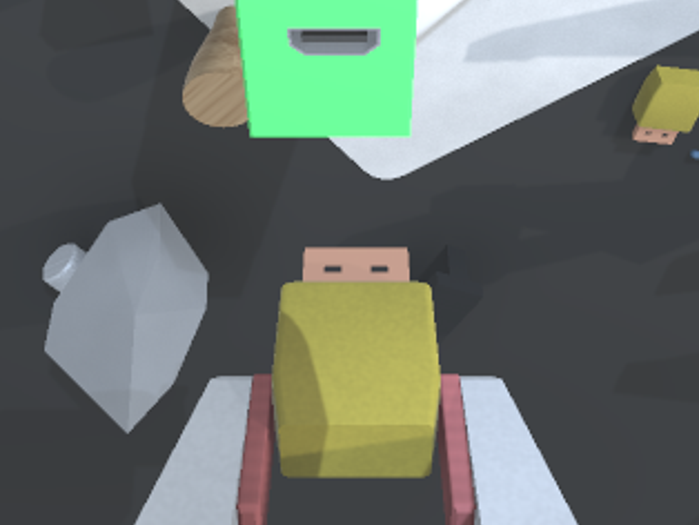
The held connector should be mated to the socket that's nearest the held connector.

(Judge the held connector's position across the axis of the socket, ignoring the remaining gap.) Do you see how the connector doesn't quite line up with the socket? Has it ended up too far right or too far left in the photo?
It's ended up too far right.
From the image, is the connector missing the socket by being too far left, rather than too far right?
No
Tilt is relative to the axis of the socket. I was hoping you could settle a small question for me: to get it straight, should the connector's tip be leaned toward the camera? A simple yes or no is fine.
Yes
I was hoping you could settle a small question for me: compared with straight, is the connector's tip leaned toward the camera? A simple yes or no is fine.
No
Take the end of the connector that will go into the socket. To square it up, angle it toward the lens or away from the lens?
Toward the lens
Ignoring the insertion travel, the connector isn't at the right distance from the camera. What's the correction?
Bring it closer to the camera.
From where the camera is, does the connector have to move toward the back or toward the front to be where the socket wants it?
front
